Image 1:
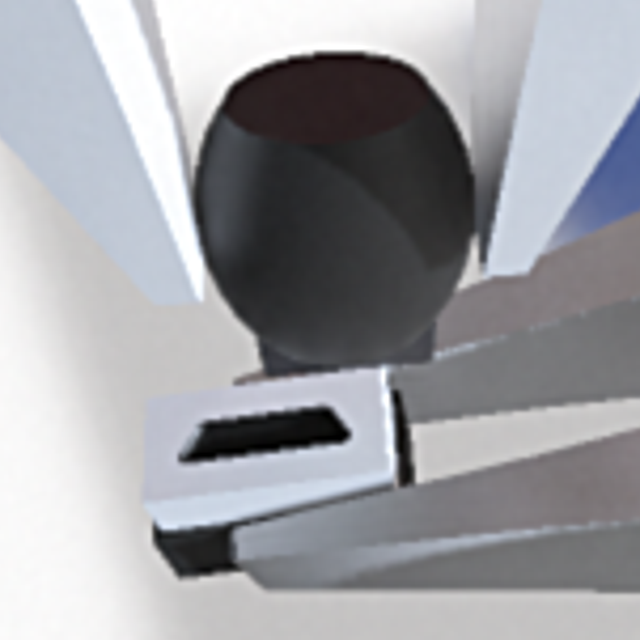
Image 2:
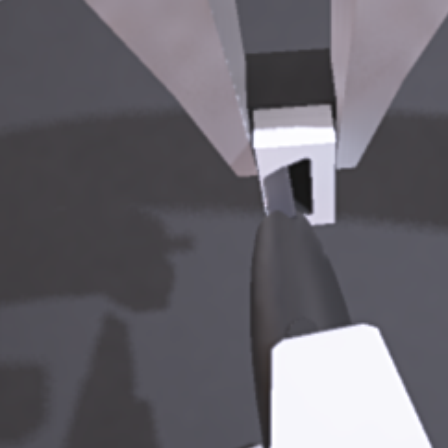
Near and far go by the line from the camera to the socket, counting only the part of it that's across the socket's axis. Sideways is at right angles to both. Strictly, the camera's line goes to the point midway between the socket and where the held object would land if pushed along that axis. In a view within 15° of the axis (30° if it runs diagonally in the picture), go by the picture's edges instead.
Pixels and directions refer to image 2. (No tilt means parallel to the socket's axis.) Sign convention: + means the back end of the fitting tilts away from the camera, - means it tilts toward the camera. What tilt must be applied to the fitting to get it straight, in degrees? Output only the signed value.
+7

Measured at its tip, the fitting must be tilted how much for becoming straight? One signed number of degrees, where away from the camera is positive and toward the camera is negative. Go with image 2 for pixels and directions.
-7°

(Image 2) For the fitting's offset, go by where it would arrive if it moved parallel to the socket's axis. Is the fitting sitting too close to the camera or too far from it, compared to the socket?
Too close

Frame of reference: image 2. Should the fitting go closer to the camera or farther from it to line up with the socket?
Farther

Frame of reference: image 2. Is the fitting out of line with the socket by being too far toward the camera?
Yes

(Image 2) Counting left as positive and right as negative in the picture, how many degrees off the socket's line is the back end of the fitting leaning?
-5°

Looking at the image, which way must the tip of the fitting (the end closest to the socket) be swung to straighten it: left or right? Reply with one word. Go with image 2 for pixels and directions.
right

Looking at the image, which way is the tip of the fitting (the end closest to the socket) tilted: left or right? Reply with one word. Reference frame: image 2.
left

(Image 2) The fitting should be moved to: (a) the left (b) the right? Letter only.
b
